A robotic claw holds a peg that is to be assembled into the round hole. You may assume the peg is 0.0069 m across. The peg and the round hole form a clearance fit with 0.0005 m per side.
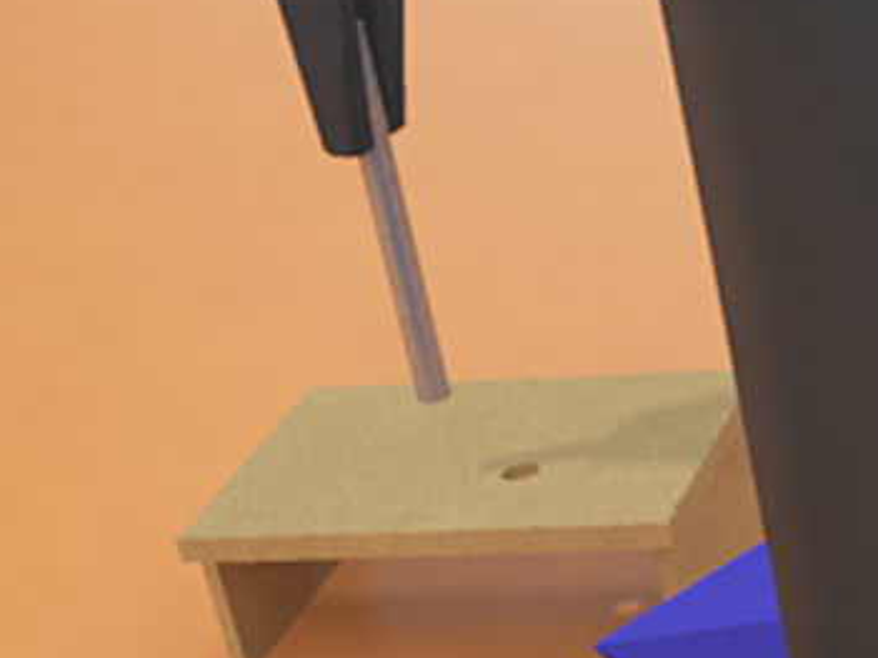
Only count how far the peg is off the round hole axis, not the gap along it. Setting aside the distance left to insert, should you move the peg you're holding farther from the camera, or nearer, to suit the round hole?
Nearer

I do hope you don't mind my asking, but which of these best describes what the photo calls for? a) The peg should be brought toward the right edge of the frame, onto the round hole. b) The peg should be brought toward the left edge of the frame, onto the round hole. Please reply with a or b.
a

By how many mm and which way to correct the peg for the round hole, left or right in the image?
13.1 mm right
